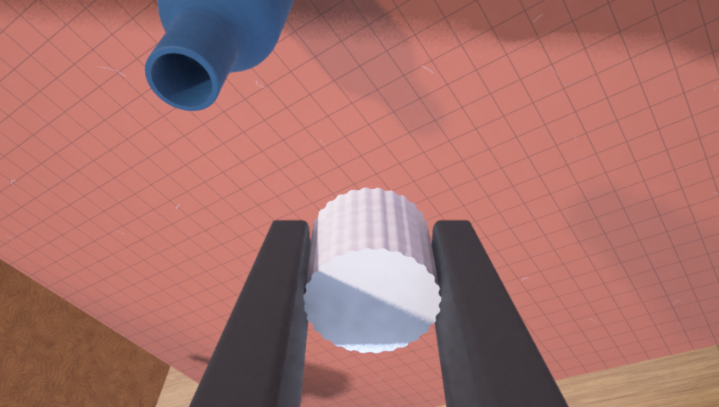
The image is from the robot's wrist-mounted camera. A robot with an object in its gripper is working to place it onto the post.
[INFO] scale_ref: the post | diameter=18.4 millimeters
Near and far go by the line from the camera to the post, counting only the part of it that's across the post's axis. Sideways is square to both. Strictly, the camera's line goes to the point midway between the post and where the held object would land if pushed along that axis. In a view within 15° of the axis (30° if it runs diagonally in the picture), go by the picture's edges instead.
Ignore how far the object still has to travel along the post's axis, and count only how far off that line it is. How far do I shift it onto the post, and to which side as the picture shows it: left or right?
49 mm to the left
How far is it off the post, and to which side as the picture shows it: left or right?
49 mm to the right
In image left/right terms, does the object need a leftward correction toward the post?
Yes
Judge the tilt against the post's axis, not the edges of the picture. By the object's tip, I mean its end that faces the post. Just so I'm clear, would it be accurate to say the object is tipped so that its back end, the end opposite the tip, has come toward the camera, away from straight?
Yes
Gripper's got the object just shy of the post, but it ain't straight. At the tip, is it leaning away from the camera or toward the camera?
Away
